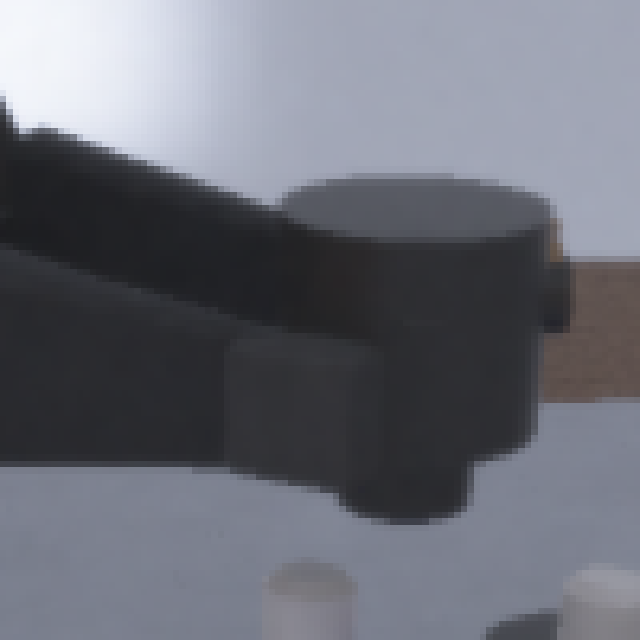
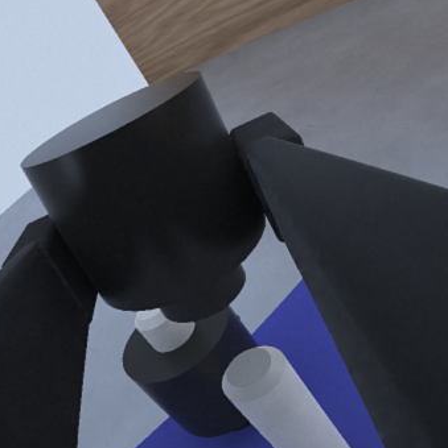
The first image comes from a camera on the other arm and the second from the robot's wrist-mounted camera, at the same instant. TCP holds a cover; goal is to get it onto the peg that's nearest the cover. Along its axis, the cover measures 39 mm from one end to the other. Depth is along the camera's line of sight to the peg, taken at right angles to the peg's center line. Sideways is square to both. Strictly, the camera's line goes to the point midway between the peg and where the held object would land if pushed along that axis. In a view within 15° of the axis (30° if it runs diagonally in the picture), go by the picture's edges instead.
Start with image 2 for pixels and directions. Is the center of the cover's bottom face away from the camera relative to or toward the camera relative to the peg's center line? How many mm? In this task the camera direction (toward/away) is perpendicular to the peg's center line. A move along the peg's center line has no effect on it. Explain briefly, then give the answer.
Image 2: leading end at (203, 291), peg at (248, 367)
Image 1: leading end at (403, 499), peg at (311, 571)
Let g be the gap along the axis, d the offset away from image 2's camera, and s the offset to the right in image 2
s ≈ 1.9 mm
In image 2 it looks 17.2 mm out along the axis: 0.74 g + 0.67 d - 0.01 s = 17.2
In image 1 it looks 11.8 mm across the axis (right is positive): 0.98 d - 0.17 s = 11.8
Solving: g = 12.1 mm, d = 12.4 mm
Answer: 12.4 mm away
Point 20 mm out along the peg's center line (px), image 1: (318, 429)
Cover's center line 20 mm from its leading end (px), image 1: (409, 353)
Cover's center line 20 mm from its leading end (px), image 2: (157, 207)
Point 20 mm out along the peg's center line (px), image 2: (193, 296)
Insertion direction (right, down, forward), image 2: [0.51, 0.81, 0.30]
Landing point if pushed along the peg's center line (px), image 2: (232, 330)
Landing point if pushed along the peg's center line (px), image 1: (397, 584)
